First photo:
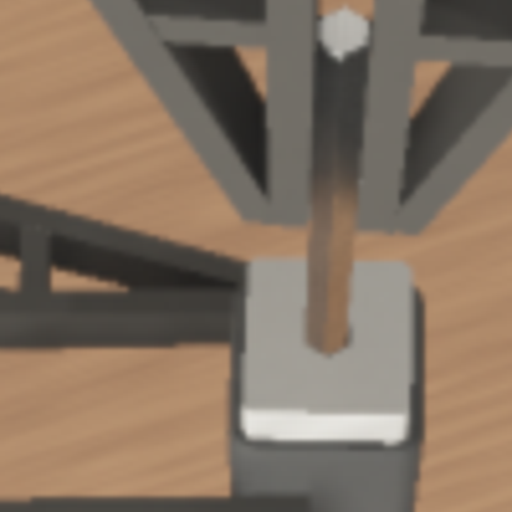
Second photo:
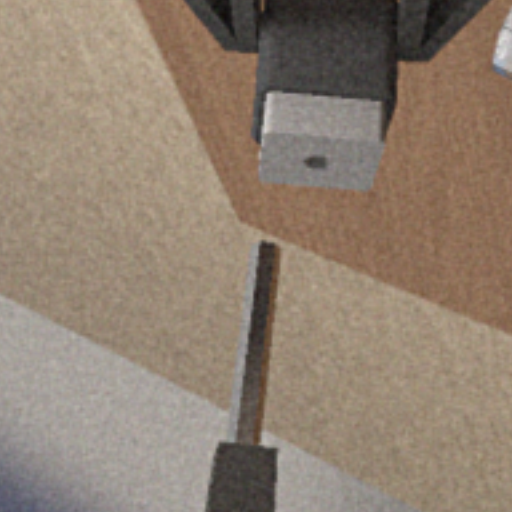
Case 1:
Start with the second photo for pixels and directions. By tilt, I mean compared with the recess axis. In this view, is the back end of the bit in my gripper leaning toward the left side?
Yes
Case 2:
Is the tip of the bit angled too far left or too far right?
Too far right
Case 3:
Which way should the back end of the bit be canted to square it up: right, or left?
It should be canted right.
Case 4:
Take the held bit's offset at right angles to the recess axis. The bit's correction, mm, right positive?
5.8 mm
